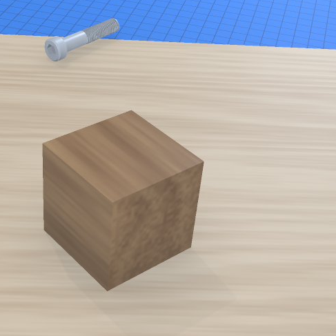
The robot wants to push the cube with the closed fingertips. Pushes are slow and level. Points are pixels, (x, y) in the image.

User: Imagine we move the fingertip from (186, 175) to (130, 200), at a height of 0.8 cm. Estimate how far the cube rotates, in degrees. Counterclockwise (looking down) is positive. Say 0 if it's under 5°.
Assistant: 14
